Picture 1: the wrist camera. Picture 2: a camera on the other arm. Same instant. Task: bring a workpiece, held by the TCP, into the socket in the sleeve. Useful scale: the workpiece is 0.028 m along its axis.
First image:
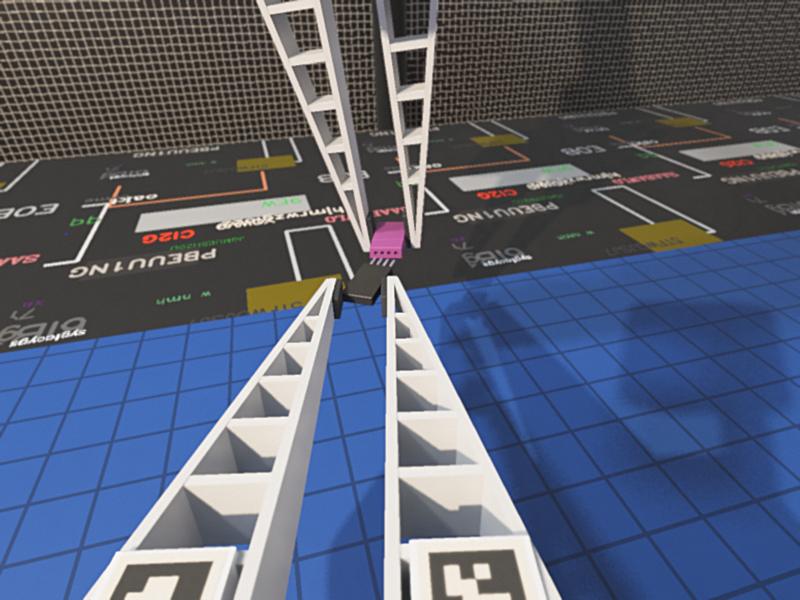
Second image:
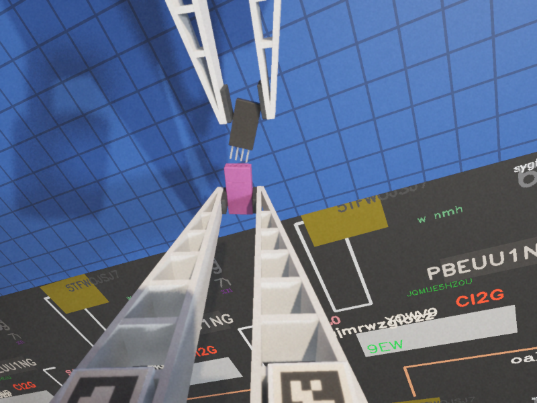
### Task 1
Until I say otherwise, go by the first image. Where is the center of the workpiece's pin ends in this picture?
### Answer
(384, 259)
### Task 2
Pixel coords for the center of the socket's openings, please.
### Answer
(385, 253)
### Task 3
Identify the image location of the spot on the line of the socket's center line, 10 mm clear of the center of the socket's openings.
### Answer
(382, 264)
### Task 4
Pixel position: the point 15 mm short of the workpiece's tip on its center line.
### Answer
(370, 280)
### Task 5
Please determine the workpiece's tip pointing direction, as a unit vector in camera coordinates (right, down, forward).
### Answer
[0.32, -0.55, 0.77]
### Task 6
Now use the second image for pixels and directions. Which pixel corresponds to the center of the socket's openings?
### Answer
(237, 165)
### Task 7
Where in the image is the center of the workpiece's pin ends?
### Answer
(238, 160)
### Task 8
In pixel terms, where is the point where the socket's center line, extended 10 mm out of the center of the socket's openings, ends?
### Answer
(236, 145)
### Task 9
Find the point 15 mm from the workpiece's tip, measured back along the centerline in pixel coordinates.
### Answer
(244, 129)
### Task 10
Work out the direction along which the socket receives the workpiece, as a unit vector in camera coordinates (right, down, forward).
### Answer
[0.02, 0.84, 0.55]
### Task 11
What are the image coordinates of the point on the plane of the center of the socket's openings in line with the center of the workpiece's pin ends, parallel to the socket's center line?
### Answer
(238, 163)
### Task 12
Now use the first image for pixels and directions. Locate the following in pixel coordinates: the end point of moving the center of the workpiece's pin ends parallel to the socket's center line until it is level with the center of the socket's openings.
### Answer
(385, 257)
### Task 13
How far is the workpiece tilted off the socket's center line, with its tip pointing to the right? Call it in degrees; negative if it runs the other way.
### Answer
11
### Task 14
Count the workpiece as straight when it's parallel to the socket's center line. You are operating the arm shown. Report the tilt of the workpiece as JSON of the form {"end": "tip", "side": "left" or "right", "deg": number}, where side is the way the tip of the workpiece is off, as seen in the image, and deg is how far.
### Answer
{"end": "tip", "side": "right", "deg": 11}
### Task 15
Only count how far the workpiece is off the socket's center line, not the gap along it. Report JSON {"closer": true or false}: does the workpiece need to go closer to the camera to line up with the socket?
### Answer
{"closer": true}
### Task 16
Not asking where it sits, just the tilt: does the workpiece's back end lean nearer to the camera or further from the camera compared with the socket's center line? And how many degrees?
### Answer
8° further
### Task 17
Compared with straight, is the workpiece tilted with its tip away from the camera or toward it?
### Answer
It's tilted with its tip toward the camera.
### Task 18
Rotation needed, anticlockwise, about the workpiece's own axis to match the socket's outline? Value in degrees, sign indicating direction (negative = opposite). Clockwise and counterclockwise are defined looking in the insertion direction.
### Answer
0
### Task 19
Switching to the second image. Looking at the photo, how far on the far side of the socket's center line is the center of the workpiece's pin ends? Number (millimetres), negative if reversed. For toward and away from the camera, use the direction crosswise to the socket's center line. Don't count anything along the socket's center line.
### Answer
2
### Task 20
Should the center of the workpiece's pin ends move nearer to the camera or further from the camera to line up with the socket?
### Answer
nearer
